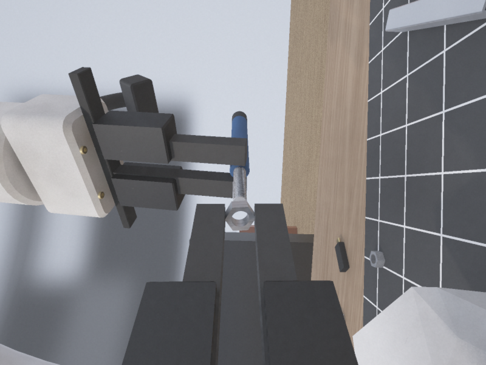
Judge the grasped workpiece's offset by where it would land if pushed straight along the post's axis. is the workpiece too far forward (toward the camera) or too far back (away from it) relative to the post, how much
too far forward, 4.3 mm
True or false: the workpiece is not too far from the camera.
True
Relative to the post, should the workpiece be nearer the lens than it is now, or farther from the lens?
Farther
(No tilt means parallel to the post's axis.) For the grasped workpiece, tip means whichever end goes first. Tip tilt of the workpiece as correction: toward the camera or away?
As correction, the tip should be tilted 13° toward the camera.
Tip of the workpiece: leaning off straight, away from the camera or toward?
Away
